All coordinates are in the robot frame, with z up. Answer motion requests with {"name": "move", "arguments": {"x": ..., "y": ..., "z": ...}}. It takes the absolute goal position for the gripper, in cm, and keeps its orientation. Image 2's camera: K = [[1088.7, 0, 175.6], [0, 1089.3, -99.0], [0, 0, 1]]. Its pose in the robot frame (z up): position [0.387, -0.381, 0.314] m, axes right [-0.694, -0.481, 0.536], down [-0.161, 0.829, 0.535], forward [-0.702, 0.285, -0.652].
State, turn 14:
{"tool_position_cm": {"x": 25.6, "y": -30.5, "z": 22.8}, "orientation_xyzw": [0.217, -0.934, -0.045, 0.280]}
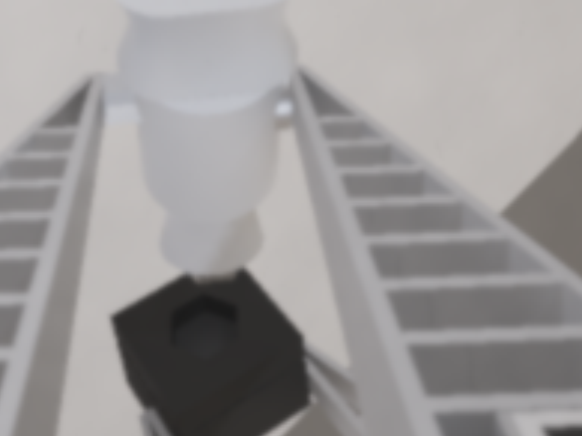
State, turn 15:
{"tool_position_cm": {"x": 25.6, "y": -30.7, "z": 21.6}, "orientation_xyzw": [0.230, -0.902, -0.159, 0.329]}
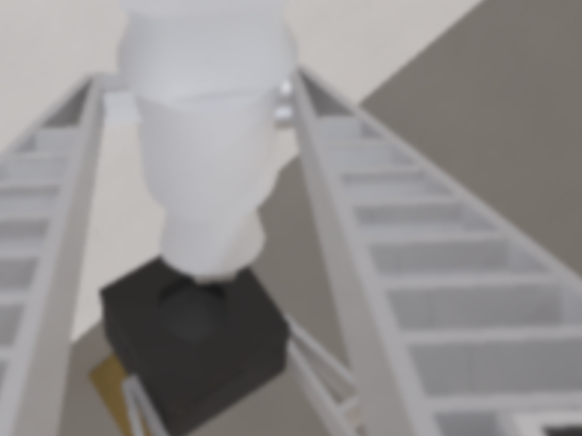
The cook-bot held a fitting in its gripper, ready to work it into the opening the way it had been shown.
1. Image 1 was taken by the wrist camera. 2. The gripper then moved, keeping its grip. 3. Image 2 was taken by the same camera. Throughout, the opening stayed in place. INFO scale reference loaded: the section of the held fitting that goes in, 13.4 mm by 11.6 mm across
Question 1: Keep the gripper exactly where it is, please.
{"name": "move", "arguments": {"x": 25.6, "y": -30.7, "z": 21.6}}

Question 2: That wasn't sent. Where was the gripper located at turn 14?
{"x": 25.6, "y": -30.5, "z": 22.8}

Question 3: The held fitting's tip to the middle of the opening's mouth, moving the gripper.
{"name": "move", "arguments": {"x": 24.8, "y": -29.0, "z": 21.5}}
